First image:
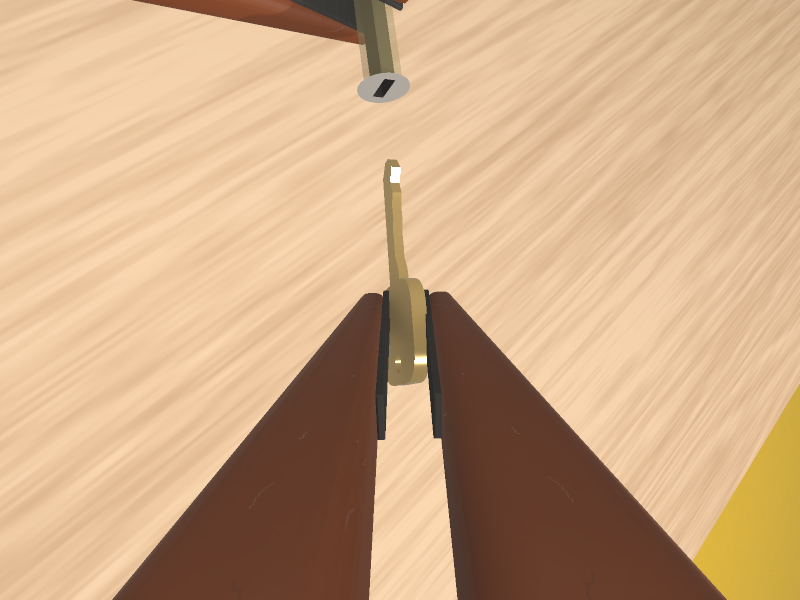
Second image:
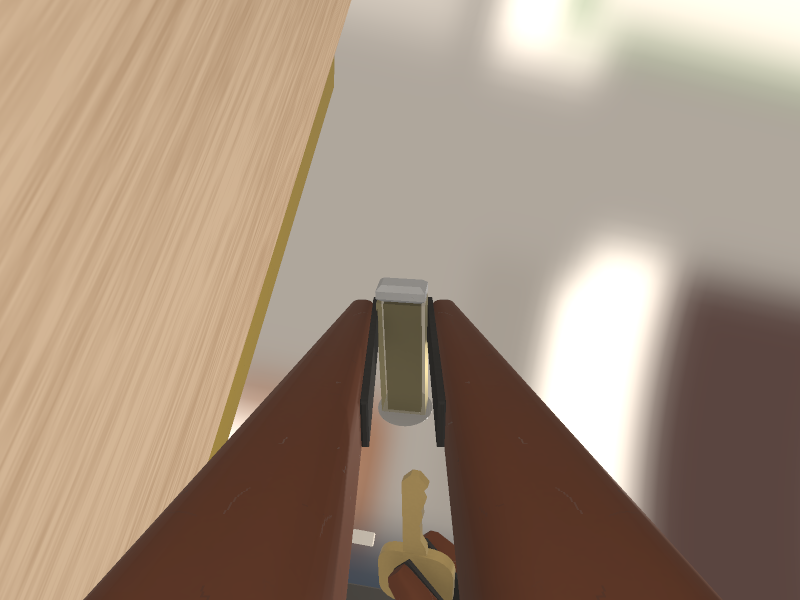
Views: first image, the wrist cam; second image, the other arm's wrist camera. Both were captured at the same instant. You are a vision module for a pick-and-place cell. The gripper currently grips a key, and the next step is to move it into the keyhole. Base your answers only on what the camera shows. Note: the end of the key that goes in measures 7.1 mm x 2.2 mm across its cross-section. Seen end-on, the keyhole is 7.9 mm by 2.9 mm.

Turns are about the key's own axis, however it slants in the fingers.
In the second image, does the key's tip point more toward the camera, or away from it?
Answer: toward
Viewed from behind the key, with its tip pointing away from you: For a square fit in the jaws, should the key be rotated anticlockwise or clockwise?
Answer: anticlockwise
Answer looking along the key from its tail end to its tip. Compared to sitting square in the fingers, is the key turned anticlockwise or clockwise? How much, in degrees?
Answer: clockwise, 19 degrees
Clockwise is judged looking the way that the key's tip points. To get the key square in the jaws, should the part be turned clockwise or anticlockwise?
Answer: anticlockwise
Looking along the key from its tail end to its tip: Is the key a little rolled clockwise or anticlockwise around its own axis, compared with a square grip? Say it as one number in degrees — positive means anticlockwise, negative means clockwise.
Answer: -19
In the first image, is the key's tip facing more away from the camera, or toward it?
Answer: away
